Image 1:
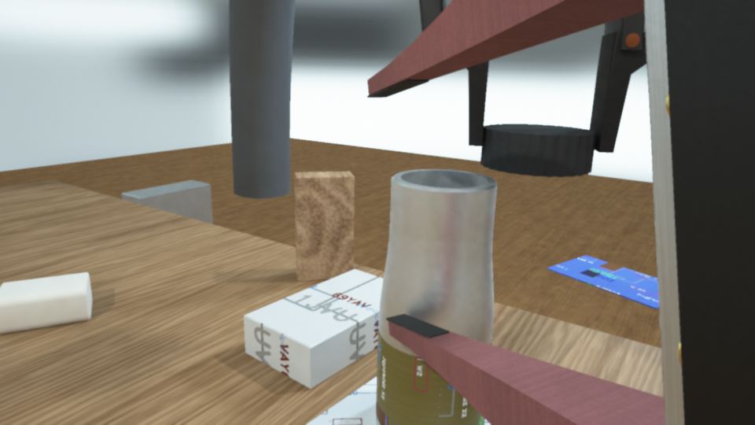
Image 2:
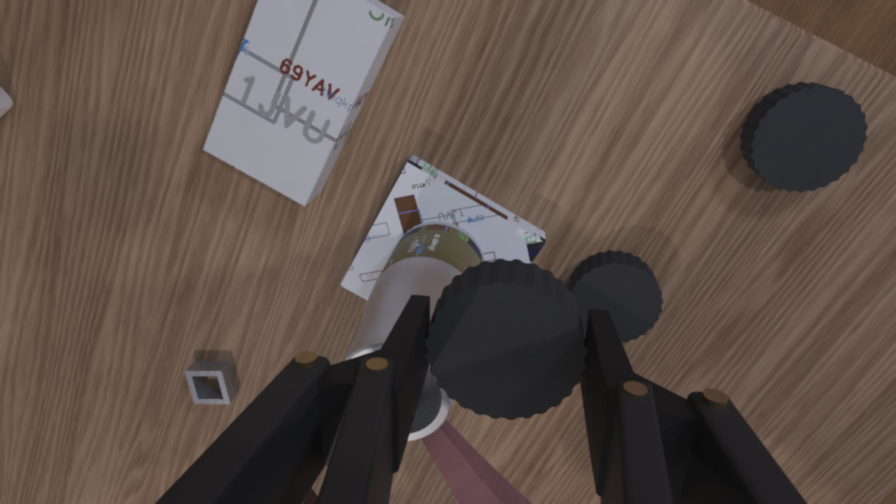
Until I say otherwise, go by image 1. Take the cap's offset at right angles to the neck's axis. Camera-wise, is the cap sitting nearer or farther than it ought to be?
farther
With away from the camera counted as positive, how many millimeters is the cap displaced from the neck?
29.6 mm
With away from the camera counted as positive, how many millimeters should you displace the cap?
-29.6 mm
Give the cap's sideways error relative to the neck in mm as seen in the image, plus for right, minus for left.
+32.4 mm
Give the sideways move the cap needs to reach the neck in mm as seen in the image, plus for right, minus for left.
-32.4 mm
